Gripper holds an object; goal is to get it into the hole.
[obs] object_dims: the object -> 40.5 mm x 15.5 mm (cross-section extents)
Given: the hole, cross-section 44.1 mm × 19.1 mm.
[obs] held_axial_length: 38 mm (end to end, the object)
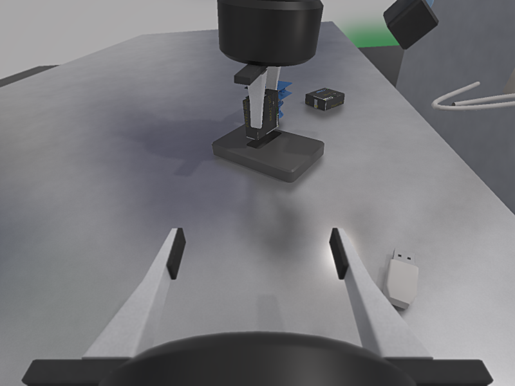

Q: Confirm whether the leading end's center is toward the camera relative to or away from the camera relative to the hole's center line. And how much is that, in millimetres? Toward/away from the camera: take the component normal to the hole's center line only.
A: Can't tell exactly from this view: probably between 5.0 mm toward and 6.0 mm away. A closer look or another angle would help.
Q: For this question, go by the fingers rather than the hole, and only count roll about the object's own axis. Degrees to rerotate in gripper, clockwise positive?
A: -20.8°
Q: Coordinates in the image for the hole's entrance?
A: (264, 138)
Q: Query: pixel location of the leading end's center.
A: (263, 131)
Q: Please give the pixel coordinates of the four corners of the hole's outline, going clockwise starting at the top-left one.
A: (244, 145), (269, 129), (282, 132), (259, 149)
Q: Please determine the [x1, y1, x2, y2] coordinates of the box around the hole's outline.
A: [244, 129, 282, 149]
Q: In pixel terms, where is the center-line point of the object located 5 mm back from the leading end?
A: (262, 126)
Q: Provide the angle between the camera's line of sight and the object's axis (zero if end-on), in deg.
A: 64.6 degrees
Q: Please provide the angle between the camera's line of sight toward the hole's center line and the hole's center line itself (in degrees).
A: 63.1 degrees
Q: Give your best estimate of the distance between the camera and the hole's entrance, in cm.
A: 29.9 cm
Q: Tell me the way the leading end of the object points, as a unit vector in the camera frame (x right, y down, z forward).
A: [0.07, 0.78, 0.62]
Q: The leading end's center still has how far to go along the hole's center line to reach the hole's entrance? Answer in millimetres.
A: 8.8 mm
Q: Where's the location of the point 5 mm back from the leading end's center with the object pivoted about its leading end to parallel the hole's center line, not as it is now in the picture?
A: (262, 126)
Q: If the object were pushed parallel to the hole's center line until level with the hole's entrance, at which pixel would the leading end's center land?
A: (263, 138)
